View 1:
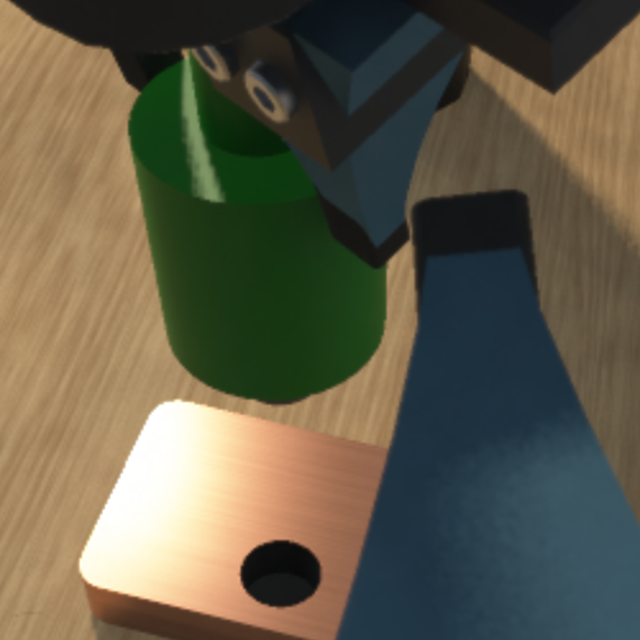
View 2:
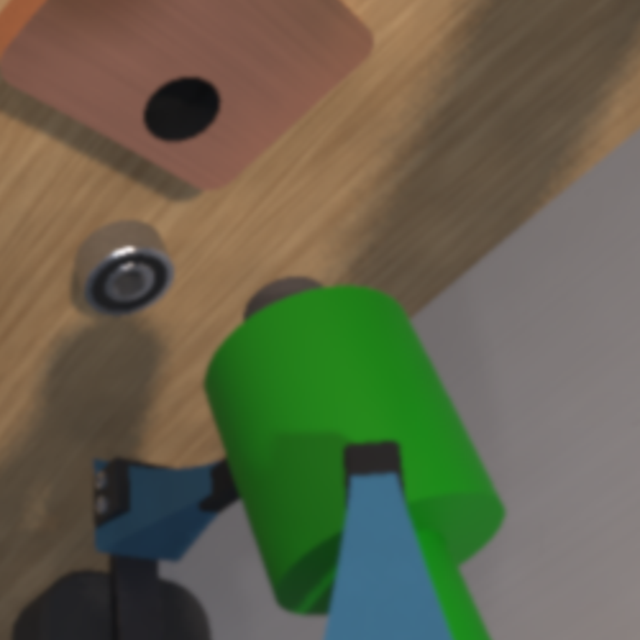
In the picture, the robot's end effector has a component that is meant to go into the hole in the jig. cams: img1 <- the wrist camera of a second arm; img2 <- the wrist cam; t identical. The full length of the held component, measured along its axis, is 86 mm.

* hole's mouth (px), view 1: (280, 573)
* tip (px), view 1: (280, 373)
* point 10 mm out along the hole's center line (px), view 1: (280, 546)
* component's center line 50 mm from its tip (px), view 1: (260, 126)
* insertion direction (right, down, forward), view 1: [-0.05, 0.57, 0.82]
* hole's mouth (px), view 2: (182, 110)
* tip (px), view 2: (284, 306)
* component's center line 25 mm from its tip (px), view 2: (332, 417)
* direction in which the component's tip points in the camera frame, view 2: [-0.31, -0.85, 0.43]
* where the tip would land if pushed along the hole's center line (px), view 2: (181, 111)
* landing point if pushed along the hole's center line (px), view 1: (280, 574)
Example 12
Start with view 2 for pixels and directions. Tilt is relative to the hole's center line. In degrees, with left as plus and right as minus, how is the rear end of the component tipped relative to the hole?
+3°
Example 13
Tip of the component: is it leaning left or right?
Right.
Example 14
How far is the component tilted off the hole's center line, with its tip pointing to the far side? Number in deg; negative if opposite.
2
